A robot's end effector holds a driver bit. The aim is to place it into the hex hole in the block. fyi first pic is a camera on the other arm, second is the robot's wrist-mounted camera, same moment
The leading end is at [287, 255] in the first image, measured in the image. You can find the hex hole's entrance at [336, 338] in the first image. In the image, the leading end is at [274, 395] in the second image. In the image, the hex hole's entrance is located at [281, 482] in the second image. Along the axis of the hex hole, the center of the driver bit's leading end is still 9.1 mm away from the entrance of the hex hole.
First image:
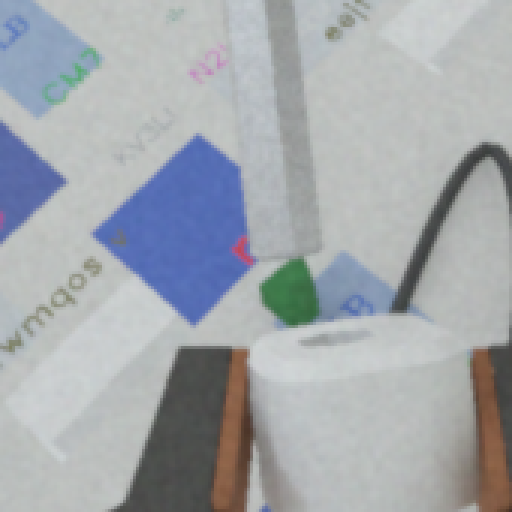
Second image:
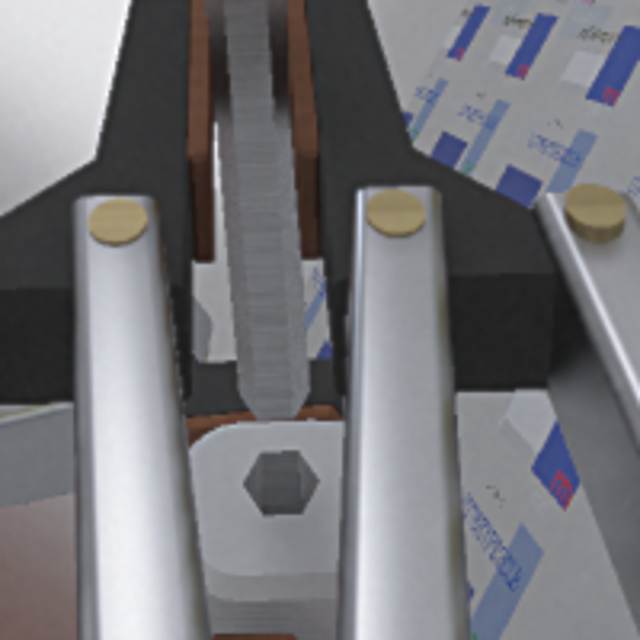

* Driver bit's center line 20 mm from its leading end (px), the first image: [264, 61]
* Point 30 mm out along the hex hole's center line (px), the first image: [300, 49]
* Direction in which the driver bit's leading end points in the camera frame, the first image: [0.12, 0.99, -0.03]
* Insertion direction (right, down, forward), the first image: [0.12, 0.99, -0.04]
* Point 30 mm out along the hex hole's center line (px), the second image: [267, 291]
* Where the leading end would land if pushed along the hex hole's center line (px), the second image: [278, 449]
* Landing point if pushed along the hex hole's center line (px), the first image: [298, 345]
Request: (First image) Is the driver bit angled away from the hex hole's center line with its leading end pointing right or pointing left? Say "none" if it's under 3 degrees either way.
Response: none
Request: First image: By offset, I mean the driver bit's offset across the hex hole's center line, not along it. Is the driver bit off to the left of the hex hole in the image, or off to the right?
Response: It's off to the left.
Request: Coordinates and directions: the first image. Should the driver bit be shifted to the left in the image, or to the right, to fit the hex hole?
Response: It should be shifted to the right.
